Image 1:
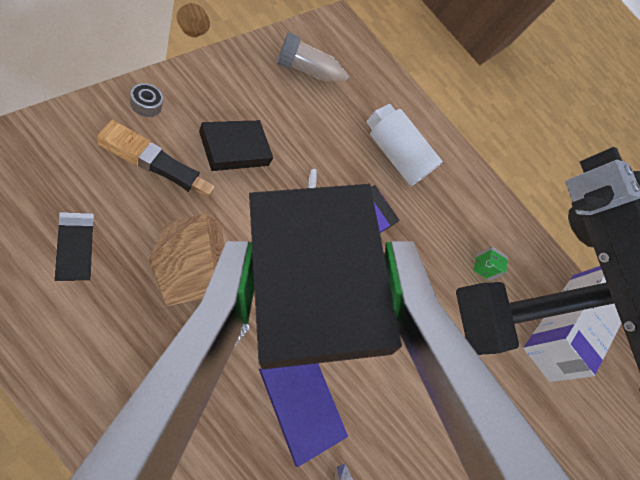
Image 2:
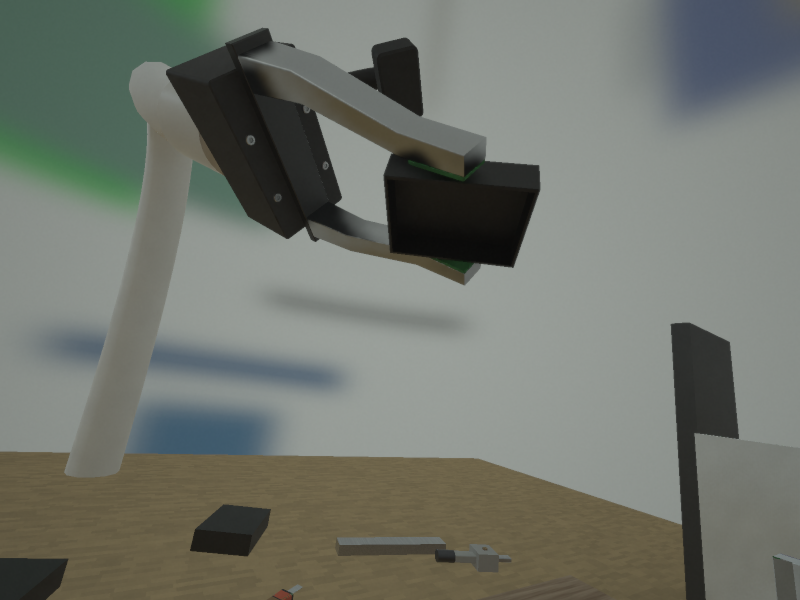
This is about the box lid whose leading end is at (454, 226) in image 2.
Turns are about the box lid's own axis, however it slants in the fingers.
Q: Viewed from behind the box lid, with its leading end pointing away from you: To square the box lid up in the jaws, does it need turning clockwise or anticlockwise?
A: Clockwise
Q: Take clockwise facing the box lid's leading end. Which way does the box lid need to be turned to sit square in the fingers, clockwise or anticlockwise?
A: Anticlockwise
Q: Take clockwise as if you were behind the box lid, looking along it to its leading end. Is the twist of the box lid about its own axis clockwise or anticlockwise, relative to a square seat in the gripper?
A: Anticlockwise
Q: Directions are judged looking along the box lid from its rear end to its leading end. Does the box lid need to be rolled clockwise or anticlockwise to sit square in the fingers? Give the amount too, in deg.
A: 7° clockwise
